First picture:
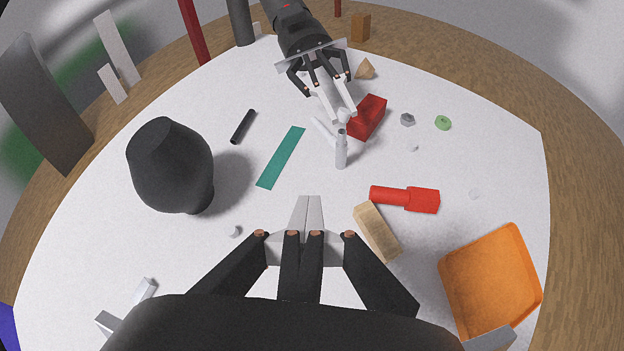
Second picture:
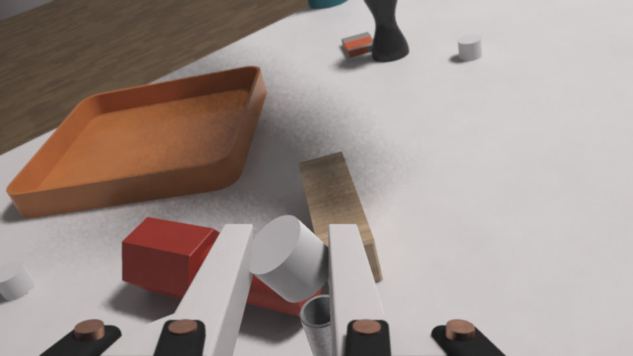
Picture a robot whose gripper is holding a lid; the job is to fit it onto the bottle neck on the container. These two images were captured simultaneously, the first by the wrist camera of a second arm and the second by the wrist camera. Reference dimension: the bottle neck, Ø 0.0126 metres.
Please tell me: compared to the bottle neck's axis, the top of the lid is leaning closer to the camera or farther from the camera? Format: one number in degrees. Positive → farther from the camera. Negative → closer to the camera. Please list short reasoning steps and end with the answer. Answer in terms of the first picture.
Lower end at (341, 119)
10 mm back along its center line: (344, 113)
If it were straight, that would be at (341, 113)
The difference has a component of 1.2 px farther from the camera
At about 0.5 px/mm, that's 1.2 / 0.5 = 2.4 mm
Its top leans asin(2.4 / 10) = 14° that way, so its lower end points closer to the camera
Answer: 14
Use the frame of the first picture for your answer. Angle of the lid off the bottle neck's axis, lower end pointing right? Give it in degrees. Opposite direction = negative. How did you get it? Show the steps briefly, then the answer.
Lower end at (341, 119)
10 mm back along its center line: (344, 113)
If it were straight, that would be at (341, 113)
The difference has a component of 2.7 px right
At about 0.8 px/mm, that's 2.7 / 0.8 = 3.4 mm
Its top leans asin(3.4 / 10) = 20° that way, so its lower end points left
Answer: -20
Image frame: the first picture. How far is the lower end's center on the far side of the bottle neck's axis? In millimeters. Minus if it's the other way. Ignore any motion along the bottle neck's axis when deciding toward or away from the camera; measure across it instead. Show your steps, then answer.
The first picture: lower end at (341, 119), bottle neck at (342, 131)
The second picture: lower end at (306, 273), bottle neck at (321, 310)
Let g be the gap along the axis, d the offset away from the first picture's camera, and s the offset to the right in the first picture
s ≈ -1.5 mm
In the first picture it looks 15.2 mm out along the axis: 0.72 g + 0.69 d = 15.2
In the second picture it looks 10.1 mm out along the axis: 0.71 g - 0.58 d + 0.4 s = 10.1
Solving: g = 17.9 mm, d = 3.4 mm
Answer: 3.4
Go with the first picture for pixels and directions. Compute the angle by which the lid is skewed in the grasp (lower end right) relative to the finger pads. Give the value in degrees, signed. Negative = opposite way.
-37
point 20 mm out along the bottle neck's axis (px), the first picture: (342, 120)
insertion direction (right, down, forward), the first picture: [0.05, 0.56, 0.83]
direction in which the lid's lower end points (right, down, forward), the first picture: [-0.32, 0.69, 0.65]
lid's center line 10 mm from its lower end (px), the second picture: (282, 252)
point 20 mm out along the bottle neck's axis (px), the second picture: (304, 257)
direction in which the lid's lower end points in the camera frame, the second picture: [0.60, 0.61, 0.52]
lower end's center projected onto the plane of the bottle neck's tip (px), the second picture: (321, 320)
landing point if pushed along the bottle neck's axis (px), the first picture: (341, 129)
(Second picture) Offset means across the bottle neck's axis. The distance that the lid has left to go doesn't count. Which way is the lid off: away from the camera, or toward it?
toward
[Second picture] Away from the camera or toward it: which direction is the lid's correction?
Away from the camera.
